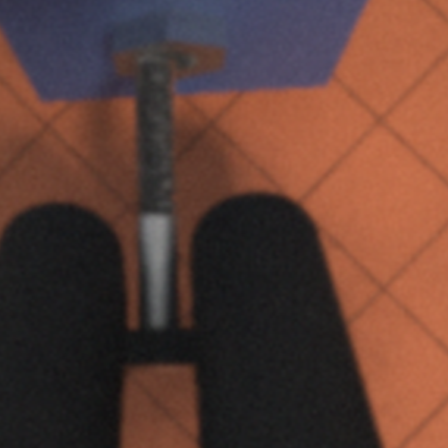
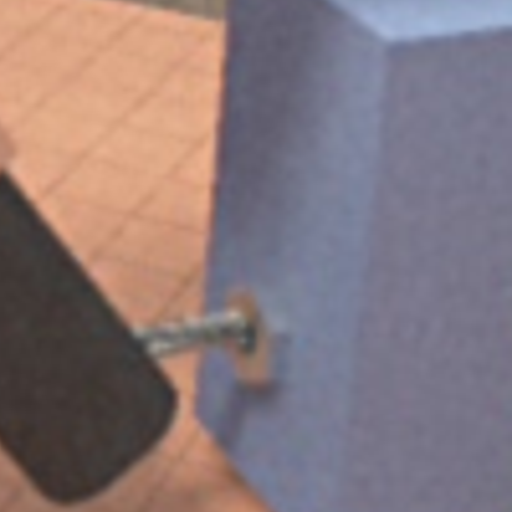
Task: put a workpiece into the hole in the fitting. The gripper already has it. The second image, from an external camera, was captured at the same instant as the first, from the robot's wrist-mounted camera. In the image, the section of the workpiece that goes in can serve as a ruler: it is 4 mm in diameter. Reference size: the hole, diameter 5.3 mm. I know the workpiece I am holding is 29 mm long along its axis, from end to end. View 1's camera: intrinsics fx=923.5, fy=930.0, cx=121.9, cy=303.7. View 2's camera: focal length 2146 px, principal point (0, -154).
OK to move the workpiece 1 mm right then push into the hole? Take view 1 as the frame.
Yes. It's already straight, so go ahead.
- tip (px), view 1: (154, 63)
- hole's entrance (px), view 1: (169, 62)
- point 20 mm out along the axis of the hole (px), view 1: (177, 272)
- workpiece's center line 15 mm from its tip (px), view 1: (157, 221)
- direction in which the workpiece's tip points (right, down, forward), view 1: [-0.02, -1.00, 0.07]
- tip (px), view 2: (237, 326)
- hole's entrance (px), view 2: (244, 335)
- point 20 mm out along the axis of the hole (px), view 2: (82, 363)
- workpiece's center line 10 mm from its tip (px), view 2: (156, 339)
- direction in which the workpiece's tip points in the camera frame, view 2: [0.93, -0.07, 0.35]
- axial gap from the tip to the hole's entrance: 0 mm
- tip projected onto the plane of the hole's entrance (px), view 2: (238, 326)
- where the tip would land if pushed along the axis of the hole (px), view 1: (154, 61)
